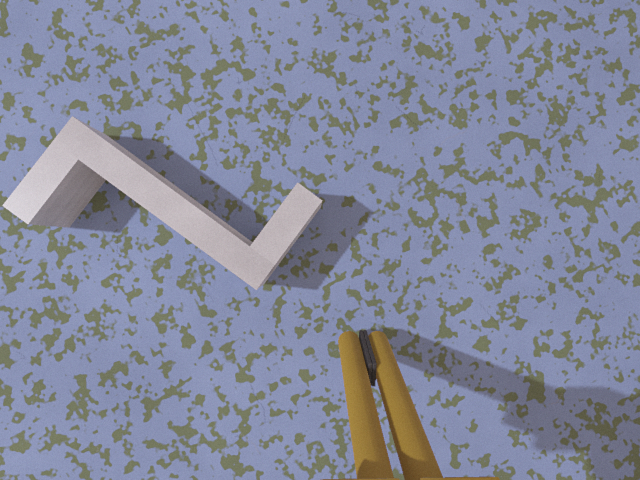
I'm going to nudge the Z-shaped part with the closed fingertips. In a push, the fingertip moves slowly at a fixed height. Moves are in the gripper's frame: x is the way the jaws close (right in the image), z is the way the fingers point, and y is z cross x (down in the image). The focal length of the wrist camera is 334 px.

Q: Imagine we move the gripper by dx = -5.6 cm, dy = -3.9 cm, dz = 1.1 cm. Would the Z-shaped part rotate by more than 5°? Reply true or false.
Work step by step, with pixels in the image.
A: The push goes from [362, 339] to [251, 258].
In the image, it goes mostly left.
The center of mass is at [175, 206].
The push's line passes through the center of mass.
Pushing left, through the center of mass, slides it with almost no turn.
Answer: false
